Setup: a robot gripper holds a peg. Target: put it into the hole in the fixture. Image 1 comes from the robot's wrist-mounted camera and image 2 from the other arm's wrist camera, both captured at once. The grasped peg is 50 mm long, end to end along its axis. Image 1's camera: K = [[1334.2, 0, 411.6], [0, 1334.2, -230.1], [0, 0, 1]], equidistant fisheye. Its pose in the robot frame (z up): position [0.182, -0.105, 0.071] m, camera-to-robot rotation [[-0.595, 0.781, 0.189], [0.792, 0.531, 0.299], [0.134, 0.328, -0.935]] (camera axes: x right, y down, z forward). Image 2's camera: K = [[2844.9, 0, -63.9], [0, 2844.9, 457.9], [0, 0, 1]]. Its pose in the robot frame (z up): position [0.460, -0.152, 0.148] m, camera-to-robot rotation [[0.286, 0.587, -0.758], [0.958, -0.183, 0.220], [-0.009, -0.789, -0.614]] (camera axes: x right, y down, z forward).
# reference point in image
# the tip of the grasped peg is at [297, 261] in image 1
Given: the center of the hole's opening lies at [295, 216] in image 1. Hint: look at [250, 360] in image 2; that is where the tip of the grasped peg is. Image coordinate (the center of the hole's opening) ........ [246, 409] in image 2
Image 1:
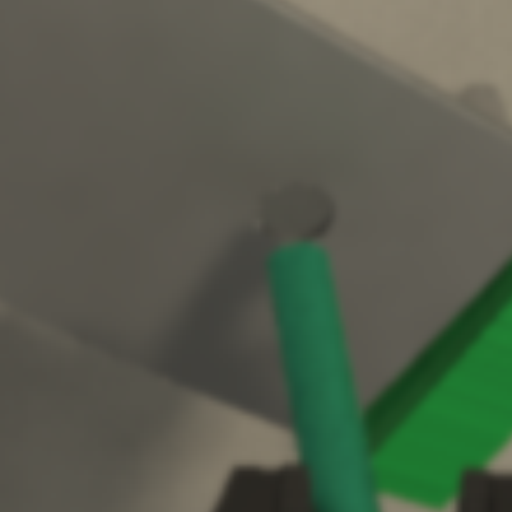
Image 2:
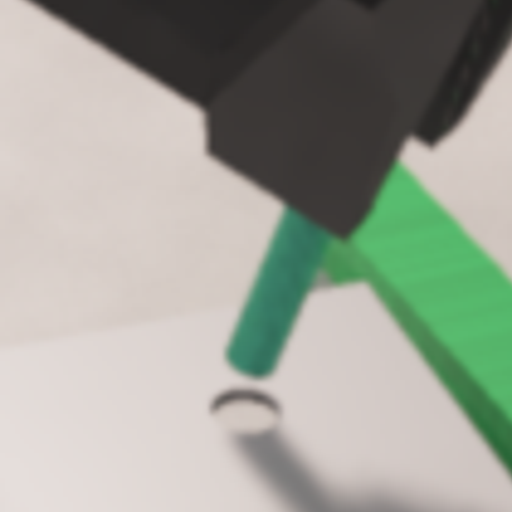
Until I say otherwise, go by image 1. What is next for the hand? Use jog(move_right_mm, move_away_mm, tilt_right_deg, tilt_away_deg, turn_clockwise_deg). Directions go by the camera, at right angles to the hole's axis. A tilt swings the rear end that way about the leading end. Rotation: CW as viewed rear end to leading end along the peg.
jog(0.2, -0.1, -3, -15, 0)
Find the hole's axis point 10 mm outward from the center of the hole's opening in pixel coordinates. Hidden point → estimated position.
[302, 286]
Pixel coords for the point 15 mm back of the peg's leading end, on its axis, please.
[323, 403]
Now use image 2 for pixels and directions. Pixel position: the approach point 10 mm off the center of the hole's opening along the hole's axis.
[251, 330]
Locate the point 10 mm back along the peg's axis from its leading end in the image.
[281, 287]
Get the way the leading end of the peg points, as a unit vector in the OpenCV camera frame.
[-0.23, 0.71, 0.67]
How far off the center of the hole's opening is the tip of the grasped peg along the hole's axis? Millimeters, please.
6.4 mm
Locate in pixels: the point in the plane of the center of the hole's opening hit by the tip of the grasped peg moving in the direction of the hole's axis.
[246, 410]
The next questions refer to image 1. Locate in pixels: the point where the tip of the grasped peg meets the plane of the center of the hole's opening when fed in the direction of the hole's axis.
[293, 218]
